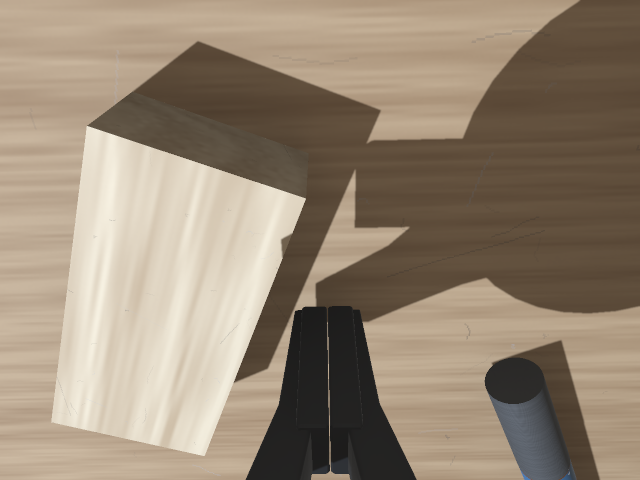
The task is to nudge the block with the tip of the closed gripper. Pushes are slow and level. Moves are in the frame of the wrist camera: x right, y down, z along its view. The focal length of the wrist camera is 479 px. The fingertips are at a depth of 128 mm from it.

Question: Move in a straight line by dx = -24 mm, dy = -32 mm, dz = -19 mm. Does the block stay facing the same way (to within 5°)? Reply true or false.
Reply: false
